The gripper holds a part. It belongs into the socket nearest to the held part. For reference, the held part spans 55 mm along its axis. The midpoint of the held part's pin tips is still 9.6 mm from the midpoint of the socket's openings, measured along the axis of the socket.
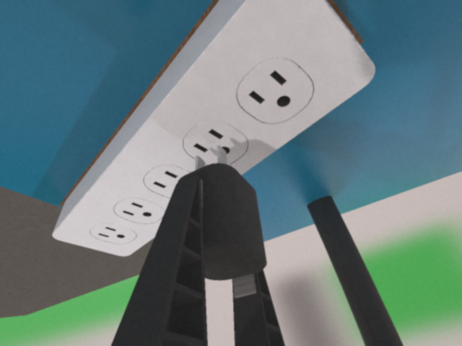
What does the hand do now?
Roll the part 17° anticlockwise, as seen from its rear end. Then slide it straight in.
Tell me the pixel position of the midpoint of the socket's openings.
[215, 145]
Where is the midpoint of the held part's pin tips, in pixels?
[216, 159]
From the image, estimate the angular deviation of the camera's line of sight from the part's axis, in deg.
49°
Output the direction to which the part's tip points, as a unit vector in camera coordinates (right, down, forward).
[-0.06, -0.78, 0.62]
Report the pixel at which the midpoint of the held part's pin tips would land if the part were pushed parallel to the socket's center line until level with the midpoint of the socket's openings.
[216, 145]
